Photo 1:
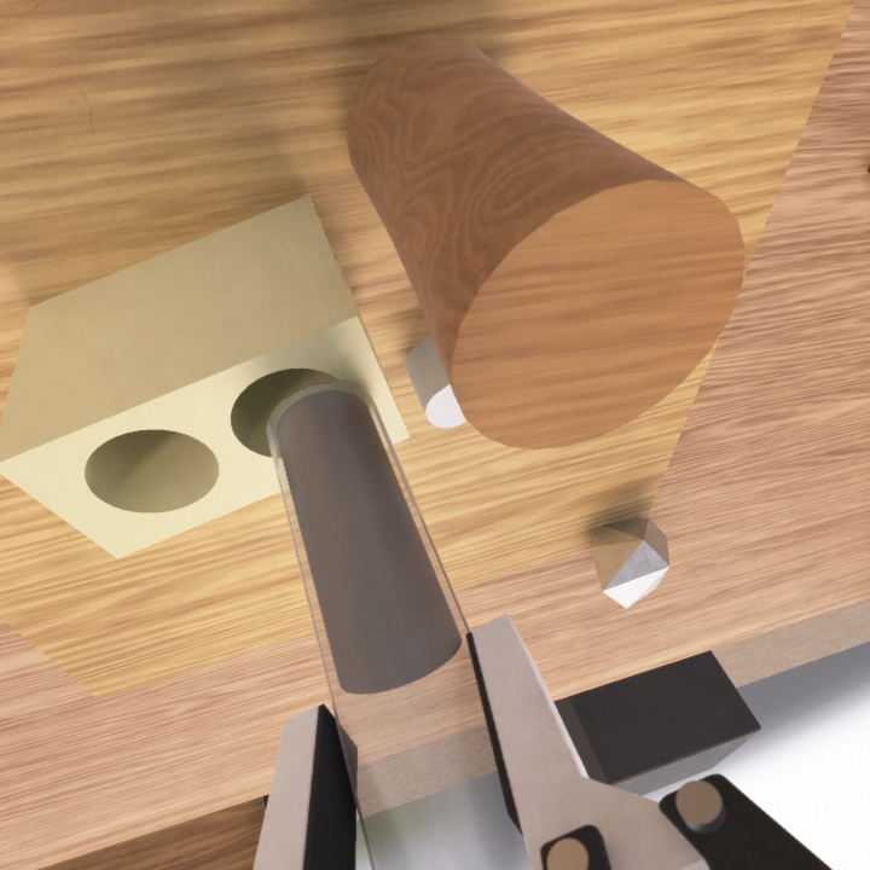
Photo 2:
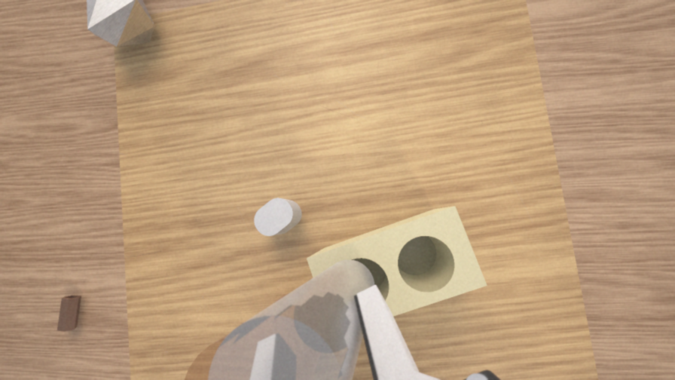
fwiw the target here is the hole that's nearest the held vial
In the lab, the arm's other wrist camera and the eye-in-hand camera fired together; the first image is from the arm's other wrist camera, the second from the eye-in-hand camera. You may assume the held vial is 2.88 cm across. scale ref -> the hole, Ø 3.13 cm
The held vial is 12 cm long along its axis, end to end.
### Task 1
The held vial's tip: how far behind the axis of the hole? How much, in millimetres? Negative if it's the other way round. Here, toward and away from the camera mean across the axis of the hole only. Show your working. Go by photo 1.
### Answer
Tip at (322, 421), hole at (294, 416)
Gap along the axis ≈ 2.8 mm
Pushed straight in, it lands at (320, 414)
Its miss has a component of 3.9 px away from the viewer
Scale that way ≈ 2.8 px/mm
Offset = 3.9 / 2.8 = 1.4 mm
Final answer: 1.4
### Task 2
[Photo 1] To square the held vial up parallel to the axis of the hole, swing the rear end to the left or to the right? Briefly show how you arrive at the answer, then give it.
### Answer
Tip at (322, 421)
50 mm back along its center line: (377, 588)
If it were straight, that would be at (367, 586)
The difference has a component of 9.6 px to the right
At about 4.92 px/mm, that's 9.6 / 4.92 = 2.0 mm
Its rear end leans asin(2.0 / 50) = 2° that way, so its tip points to the left
Final answer: left
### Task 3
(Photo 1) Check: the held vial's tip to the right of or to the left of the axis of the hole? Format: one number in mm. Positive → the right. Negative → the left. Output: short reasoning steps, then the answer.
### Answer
Tip at (322, 421), hole at (294, 416)
Gap along the axis ≈ 2.8 mm
Pushed straight in, it lands at (320, 414)
Its miss has a component of 26.4 px to the right
Scale that way ≈ 3.92 px/mm
Offset = 26.4 / 3.92 = 6.7 mm
Final answer: 6.7
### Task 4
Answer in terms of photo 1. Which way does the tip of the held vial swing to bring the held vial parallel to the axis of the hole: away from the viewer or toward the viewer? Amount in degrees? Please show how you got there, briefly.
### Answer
Tip at (322, 421)
50 mm back along its center line: (377, 588)
If it were straight, that would be at (367, 586)
The difference has a component of 4.5 px away from the viewer
At about 2.47 px/mm, that's 4.5 / 2.47 = 1.8 mm
Its rear end leans asin(1.8 / 50) = 2° that way, so its tip points toward the viewer
Final answer: away, 2 degrees
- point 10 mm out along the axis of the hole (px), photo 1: (300, 443)
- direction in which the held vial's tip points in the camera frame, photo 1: [-0.34, -0.71, 0.62]
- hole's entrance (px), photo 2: (361, 285)
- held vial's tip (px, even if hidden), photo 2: (349, 285)
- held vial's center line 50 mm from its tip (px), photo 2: (334, 306)
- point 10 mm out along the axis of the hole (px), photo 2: (360, 289)
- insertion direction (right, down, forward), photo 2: [0.12, 0.09, 0.99]
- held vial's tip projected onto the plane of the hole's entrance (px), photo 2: (349, 284)
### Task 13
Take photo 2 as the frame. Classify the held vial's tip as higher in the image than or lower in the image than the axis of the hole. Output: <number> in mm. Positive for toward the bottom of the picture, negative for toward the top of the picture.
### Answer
-0.6
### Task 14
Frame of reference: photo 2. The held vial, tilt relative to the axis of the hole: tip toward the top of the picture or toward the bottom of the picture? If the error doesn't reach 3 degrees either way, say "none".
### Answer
none
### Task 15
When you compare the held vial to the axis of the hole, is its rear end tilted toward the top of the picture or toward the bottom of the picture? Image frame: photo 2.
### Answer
up
